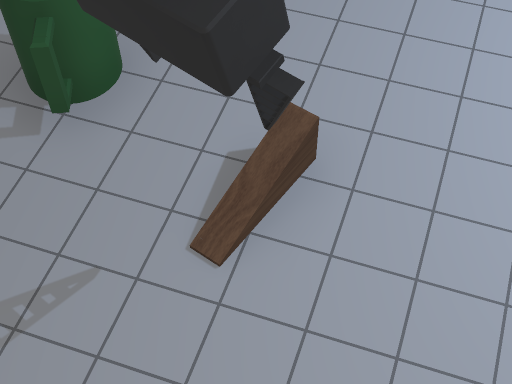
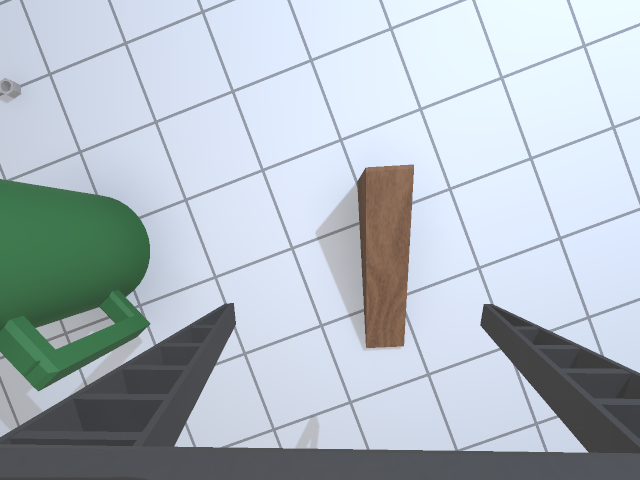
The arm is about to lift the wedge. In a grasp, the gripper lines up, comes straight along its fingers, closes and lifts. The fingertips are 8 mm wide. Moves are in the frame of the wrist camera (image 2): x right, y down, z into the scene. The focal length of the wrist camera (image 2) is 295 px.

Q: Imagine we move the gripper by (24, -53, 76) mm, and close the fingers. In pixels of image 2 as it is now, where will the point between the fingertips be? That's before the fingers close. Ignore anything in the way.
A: (381, 192)

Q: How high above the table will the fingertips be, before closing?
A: 16 mm

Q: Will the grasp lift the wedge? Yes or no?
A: Yes
